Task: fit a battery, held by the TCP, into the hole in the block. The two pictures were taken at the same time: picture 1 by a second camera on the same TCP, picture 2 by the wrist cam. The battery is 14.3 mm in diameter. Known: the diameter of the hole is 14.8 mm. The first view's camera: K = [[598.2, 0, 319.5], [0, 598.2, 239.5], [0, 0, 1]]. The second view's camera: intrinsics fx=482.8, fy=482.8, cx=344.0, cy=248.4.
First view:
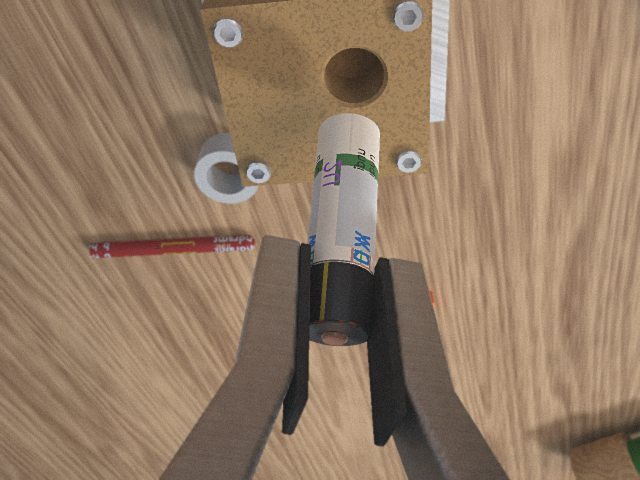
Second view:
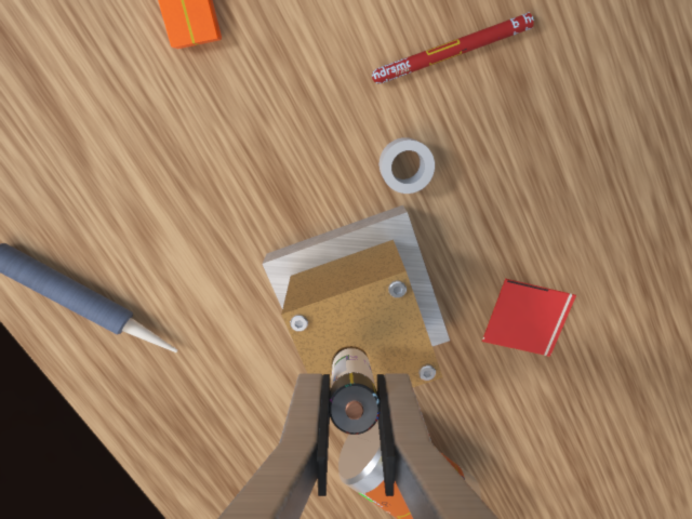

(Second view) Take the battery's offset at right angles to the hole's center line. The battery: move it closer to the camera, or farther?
Farther
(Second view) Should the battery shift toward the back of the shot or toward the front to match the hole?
Toward the back
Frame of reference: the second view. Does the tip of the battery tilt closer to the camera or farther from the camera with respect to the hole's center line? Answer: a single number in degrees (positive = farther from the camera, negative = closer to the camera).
19
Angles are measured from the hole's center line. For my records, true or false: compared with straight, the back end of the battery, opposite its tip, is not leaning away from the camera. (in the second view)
True
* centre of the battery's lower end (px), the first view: [349, 132]
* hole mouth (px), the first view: [354, 78]
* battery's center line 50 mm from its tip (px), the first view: [334, 335]
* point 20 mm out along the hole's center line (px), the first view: [356, 121]
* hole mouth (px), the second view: [351, 363]
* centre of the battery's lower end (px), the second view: [351, 367]
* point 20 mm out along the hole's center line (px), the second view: [353, 391]
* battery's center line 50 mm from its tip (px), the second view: [354, 409]
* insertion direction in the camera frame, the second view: [-0.02, -0.31, 0.95]
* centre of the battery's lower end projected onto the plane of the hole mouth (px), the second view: [350, 348]
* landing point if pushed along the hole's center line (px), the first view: [348, 102]
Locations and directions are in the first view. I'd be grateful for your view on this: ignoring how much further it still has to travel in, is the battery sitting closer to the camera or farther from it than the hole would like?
farther
